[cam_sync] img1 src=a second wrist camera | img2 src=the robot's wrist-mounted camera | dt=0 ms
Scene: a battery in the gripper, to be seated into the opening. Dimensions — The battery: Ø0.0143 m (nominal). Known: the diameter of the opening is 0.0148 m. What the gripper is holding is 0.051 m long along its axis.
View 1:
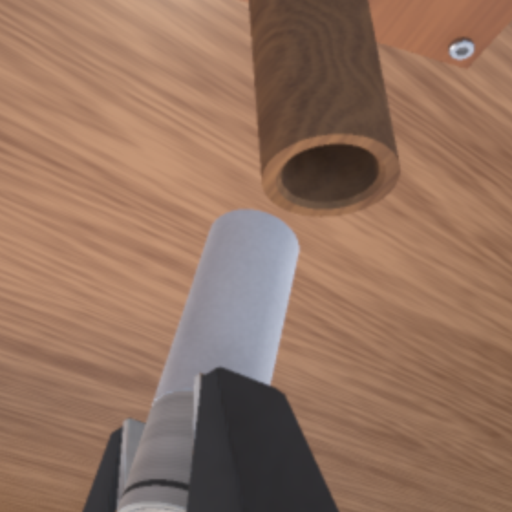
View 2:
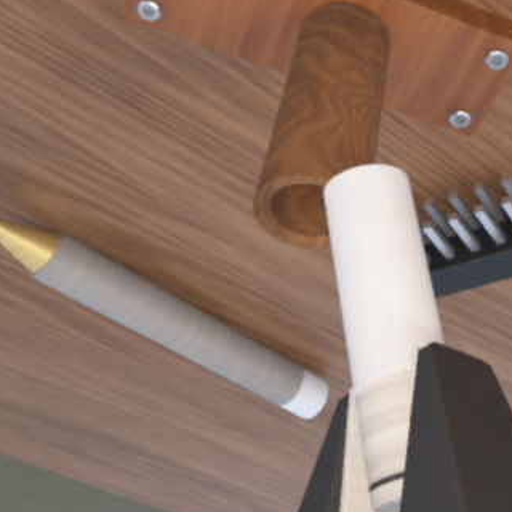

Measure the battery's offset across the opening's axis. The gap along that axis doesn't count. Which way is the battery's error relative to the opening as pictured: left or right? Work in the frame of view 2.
Right
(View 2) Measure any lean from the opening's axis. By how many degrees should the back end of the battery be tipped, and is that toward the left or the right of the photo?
16.4°, toward the left.
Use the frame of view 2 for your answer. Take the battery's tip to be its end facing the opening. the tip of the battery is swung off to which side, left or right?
left
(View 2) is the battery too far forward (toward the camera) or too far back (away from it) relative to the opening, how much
too far forward, 13.8 mm
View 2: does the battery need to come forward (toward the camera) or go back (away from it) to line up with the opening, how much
back, 13.8 mm
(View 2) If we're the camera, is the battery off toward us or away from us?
toward us
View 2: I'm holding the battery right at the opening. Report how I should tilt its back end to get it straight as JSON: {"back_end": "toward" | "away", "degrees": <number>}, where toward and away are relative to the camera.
{"back_end": "toward", "degrees": 10.0}
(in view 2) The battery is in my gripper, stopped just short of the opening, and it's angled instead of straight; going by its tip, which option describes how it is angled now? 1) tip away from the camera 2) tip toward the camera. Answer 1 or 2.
2
